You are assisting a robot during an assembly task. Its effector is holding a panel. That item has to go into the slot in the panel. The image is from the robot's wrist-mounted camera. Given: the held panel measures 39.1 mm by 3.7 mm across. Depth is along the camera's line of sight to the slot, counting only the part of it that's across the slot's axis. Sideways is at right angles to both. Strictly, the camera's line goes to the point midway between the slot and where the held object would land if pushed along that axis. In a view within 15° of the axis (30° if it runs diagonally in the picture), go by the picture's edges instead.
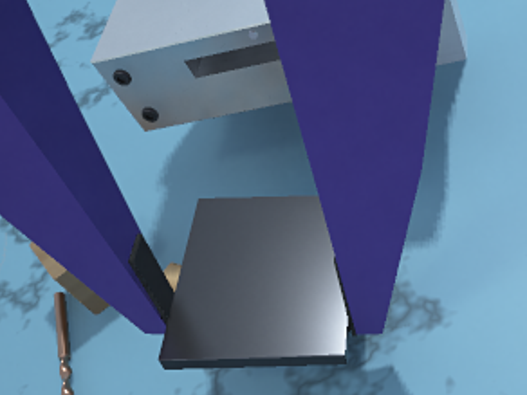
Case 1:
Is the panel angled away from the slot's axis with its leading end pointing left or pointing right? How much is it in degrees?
1 degree left
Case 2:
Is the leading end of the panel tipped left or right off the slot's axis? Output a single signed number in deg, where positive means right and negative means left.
-1
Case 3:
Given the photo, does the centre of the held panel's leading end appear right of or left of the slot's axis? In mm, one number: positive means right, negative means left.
10.9
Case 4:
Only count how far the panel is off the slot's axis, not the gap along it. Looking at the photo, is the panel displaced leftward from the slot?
No
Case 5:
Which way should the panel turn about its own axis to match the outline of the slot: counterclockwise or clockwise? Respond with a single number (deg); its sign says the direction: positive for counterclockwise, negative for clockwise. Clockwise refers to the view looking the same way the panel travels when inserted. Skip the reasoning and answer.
13
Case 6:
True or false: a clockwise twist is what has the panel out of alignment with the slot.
True
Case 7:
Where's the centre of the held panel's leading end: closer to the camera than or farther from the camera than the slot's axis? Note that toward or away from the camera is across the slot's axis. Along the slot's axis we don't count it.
Farther
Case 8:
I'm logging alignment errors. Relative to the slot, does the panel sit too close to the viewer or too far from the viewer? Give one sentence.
It sits too far from the viewer.
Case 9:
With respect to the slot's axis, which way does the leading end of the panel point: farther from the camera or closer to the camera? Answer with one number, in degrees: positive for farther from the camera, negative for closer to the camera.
3
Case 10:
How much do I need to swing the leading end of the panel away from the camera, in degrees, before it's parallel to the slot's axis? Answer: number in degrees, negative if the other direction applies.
-3
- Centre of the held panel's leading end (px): (279, 201)
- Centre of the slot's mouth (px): (263, 53)
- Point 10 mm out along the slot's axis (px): (257, 79)
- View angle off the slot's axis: 38 degrees
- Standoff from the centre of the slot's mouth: 29.9 mm
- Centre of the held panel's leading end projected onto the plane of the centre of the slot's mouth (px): (294, 120)
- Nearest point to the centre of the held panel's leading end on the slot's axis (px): (243, 136)
